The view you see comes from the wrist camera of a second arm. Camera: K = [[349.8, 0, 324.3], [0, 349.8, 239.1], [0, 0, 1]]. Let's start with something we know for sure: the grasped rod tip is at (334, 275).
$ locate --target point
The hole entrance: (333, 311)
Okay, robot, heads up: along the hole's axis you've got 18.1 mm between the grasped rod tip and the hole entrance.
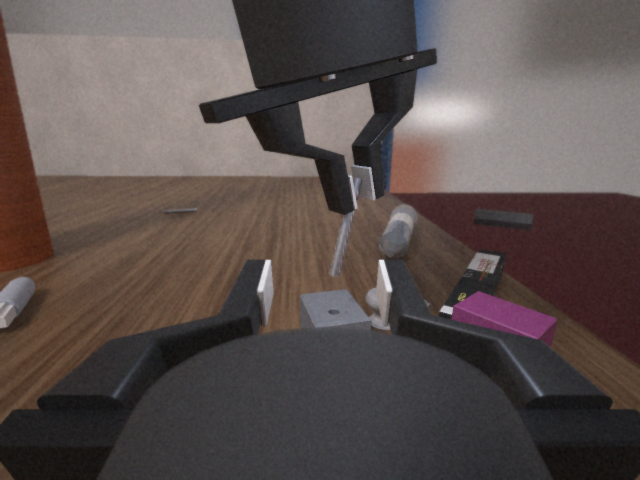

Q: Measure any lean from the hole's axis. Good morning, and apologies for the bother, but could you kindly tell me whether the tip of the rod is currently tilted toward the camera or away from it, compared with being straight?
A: Toward

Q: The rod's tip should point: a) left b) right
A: b

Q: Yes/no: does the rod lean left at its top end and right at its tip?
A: no
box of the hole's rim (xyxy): [328, 308, 339, 314]
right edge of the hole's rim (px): (339, 311)
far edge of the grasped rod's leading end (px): (333, 274)
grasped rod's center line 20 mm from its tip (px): (344, 230)
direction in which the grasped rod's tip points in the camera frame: [-0.23, 0.97, 0.13]
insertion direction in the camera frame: [-0.01, 0.95, 0.30]
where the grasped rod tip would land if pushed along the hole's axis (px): (333, 312)
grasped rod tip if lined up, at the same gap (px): (334, 274)
